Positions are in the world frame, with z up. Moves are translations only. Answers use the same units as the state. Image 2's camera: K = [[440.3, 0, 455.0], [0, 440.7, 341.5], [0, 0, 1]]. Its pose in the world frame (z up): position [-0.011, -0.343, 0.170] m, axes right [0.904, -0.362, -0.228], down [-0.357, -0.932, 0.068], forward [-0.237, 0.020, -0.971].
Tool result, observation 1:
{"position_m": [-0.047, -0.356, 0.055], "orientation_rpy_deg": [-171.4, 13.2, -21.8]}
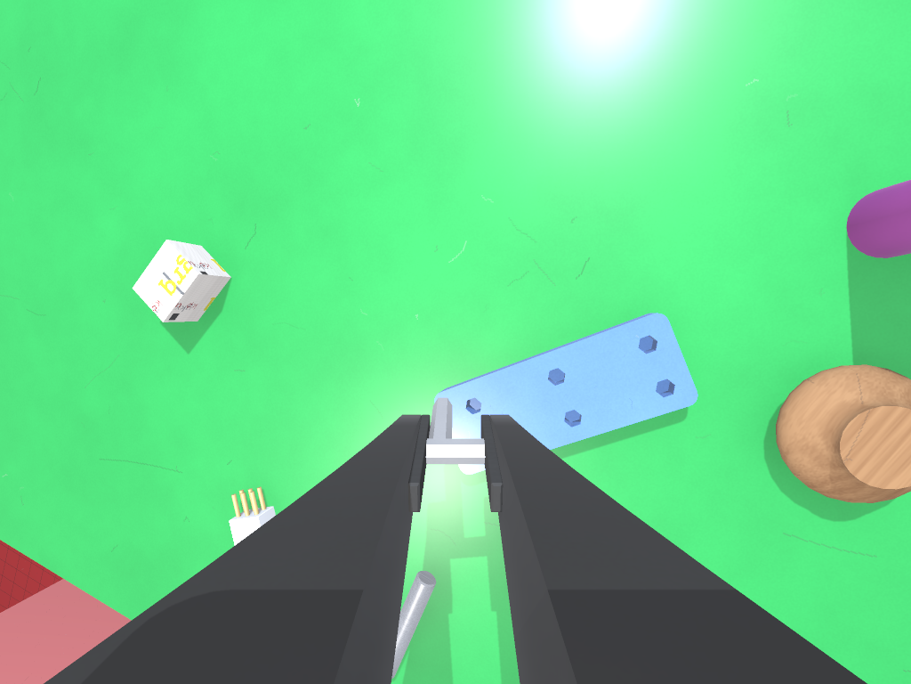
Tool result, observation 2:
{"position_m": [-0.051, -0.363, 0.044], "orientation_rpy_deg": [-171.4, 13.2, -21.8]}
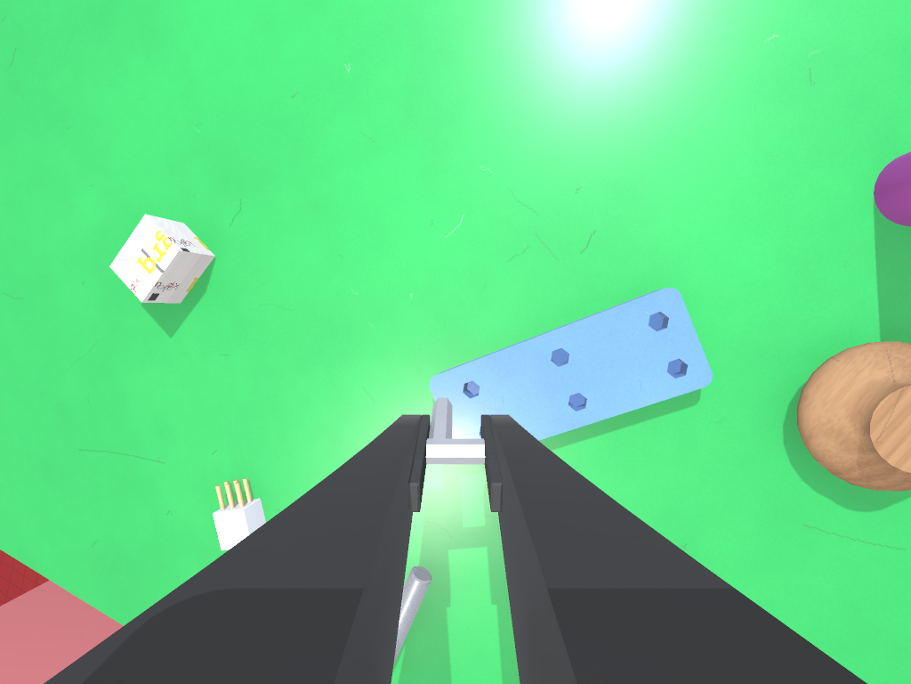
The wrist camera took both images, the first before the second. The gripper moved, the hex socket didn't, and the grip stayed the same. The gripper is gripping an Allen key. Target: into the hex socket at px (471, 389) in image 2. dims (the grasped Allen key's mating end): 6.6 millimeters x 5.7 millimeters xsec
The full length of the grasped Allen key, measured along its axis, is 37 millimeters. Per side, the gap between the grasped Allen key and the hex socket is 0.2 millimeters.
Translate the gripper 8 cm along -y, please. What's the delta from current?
[0.000, -0.080, 0.000]
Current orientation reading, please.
[-171.4, 13.2, -21.8]
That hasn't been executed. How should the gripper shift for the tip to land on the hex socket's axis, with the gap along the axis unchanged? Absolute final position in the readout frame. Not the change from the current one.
[-0.044, -0.363, 0.044]
